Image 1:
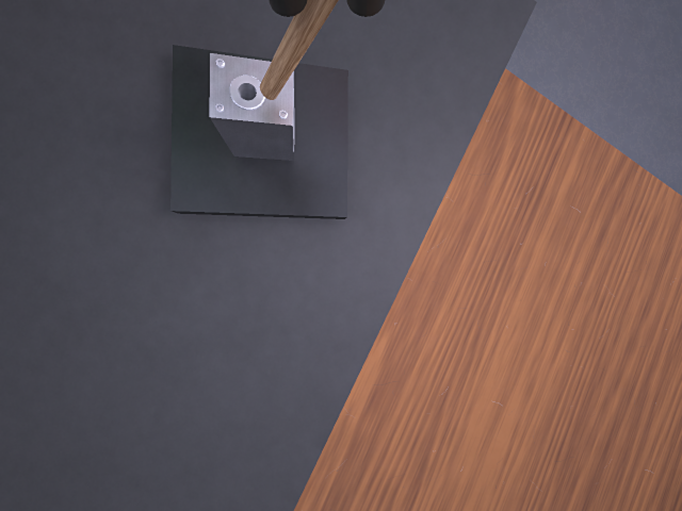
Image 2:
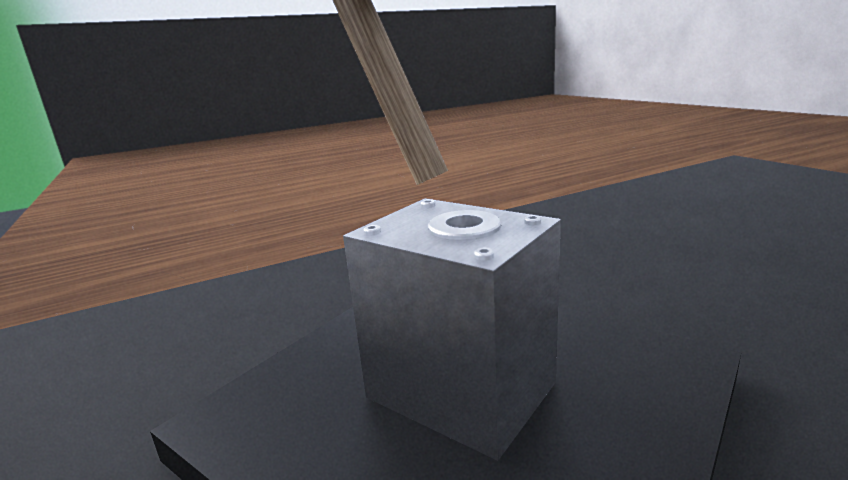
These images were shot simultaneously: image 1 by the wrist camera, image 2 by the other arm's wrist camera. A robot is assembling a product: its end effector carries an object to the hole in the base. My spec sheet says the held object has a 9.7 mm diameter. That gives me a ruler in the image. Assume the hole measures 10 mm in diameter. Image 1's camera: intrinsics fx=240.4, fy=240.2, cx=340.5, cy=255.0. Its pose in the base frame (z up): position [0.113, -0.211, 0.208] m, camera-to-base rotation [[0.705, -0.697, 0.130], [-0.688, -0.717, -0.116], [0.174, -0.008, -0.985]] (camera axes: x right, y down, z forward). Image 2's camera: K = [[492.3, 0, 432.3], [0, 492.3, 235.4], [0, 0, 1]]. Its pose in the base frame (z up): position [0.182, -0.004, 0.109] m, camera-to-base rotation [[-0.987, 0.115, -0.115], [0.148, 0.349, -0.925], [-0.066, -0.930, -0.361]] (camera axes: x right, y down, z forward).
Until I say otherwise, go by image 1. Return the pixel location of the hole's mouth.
(247, 91)
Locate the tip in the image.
(268, 90)
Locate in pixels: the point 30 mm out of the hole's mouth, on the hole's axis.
(233, 45)
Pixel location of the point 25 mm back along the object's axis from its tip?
(287, 58)
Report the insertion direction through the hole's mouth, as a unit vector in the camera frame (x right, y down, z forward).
[-0.17, 0.01, 0.98]
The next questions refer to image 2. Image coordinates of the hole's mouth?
(464, 221)
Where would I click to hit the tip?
(432, 177)
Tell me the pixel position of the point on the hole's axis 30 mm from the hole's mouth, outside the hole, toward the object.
(459, 104)
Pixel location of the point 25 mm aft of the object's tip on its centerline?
(394, 94)
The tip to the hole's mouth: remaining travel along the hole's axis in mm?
9.4 mm
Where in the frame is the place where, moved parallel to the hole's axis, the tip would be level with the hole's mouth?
(434, 210)
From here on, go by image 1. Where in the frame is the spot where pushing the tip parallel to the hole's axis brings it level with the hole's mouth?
(270, 101)
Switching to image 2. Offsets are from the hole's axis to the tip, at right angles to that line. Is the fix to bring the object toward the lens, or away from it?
Toward the lens, 10.9 mm.
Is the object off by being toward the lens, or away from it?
Away from the lens, 10.9 mm.
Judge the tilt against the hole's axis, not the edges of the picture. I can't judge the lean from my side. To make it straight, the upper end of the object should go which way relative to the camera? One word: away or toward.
toward
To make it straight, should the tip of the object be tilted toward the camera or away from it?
The tip should be tilted 14° away from the camera.
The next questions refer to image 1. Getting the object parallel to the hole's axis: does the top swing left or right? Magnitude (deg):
25° left
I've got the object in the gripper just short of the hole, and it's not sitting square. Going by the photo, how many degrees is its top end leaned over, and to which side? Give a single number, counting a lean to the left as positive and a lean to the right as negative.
-25°
